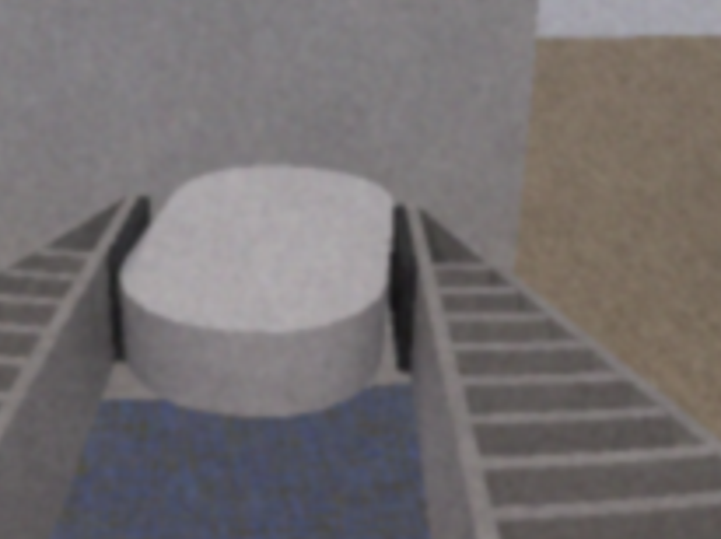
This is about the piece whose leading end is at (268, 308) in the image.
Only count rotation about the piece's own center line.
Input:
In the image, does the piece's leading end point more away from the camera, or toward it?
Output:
Away
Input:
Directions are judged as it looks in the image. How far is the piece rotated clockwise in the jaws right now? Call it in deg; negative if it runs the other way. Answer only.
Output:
5.8
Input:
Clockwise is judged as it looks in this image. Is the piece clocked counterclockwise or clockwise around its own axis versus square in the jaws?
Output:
Clockwise
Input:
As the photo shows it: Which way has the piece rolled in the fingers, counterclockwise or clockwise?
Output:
Clockwise
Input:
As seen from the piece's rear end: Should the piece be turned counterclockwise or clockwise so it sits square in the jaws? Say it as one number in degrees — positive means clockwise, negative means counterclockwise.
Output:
-5.8
